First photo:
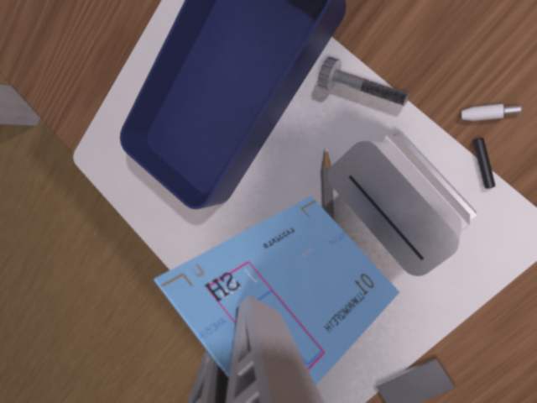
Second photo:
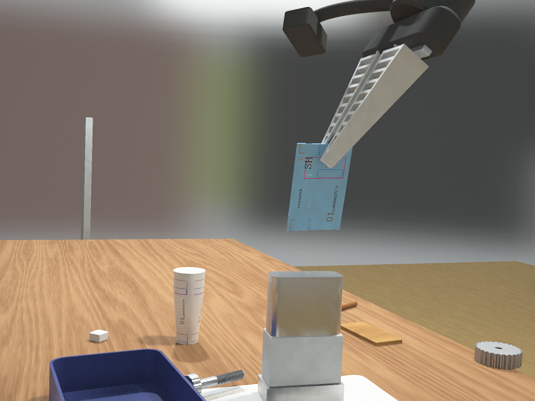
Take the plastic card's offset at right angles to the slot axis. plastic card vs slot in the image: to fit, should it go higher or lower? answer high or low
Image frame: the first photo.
high
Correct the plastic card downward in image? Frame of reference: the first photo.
No
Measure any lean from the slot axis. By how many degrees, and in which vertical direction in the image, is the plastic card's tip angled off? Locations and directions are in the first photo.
12° up
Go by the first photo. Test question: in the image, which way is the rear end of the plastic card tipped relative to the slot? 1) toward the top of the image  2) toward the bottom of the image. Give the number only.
2
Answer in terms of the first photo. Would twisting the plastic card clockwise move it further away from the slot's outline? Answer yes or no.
No
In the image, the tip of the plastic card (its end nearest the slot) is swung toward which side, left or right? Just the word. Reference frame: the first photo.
right
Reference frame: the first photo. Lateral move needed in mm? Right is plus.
5 mm
